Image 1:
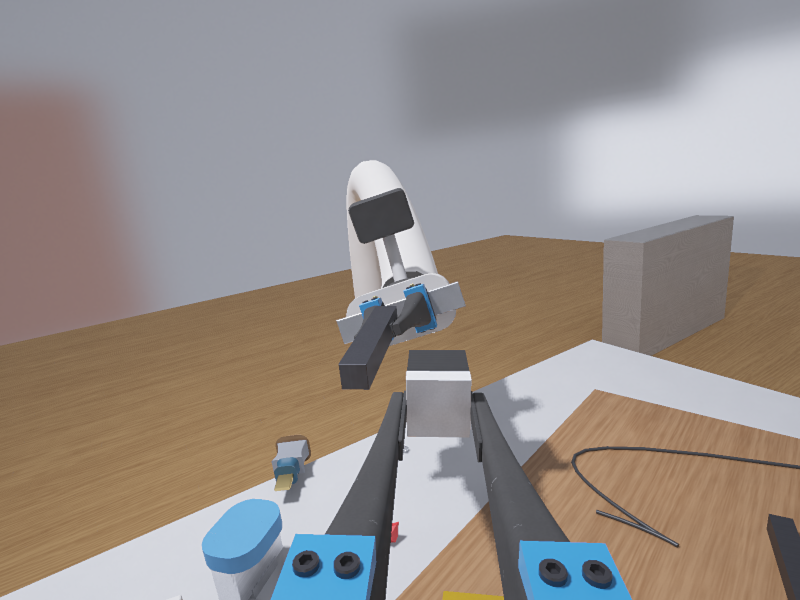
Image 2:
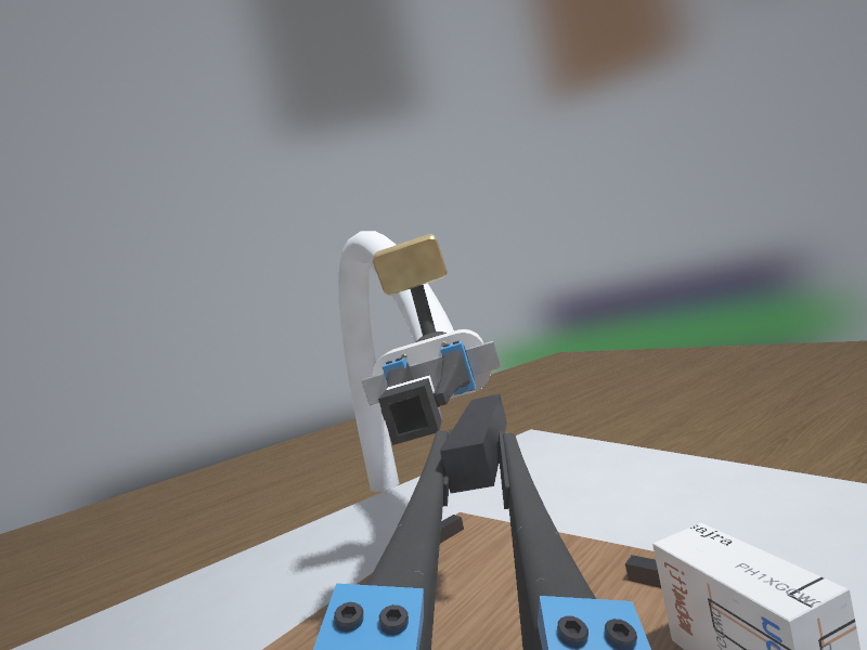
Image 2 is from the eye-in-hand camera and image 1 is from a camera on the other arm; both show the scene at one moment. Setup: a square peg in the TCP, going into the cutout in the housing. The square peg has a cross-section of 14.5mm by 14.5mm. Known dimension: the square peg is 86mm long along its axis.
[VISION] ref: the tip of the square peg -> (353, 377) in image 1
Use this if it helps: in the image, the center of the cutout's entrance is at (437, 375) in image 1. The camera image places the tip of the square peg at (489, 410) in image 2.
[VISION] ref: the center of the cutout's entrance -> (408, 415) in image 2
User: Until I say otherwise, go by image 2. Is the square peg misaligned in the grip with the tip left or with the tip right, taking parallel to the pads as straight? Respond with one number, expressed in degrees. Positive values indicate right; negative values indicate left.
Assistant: 7

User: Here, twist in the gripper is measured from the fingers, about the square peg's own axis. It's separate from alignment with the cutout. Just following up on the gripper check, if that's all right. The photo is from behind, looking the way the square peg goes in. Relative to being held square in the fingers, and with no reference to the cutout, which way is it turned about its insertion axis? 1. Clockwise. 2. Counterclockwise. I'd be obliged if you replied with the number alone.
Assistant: 2

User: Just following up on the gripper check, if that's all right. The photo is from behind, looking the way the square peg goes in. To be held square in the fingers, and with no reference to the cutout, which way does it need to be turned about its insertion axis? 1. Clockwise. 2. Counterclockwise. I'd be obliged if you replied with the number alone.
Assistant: 1

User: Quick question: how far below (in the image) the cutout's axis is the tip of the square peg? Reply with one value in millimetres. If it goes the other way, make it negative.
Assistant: -6.1

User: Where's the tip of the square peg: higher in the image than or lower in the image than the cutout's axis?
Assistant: Higher

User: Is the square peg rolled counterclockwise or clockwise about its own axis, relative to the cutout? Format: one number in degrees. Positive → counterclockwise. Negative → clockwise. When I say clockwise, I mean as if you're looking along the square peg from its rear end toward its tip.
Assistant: -3

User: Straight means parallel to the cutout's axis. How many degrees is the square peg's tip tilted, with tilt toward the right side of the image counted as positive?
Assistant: 7°

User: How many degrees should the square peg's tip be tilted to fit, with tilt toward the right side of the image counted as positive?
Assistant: -7°

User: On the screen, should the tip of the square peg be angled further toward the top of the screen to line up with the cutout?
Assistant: Yes

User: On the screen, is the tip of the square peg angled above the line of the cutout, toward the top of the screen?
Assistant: No
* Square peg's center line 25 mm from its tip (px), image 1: (365, 355)
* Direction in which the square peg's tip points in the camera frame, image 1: [-0.17, 0.32, -0.93]
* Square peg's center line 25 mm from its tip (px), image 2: (484, 422)
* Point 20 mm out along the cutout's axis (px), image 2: (403, 426)
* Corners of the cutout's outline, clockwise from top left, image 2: (388, 404), (418, 396), (428, 426), (398, 434)
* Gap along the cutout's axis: 11.2 mm
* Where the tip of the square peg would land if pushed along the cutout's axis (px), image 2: (488, 405)
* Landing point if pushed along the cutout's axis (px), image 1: (349, 387)

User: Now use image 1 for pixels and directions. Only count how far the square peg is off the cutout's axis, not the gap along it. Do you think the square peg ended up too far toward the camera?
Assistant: No

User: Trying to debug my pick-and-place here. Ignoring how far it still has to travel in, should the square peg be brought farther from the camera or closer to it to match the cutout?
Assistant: Closer
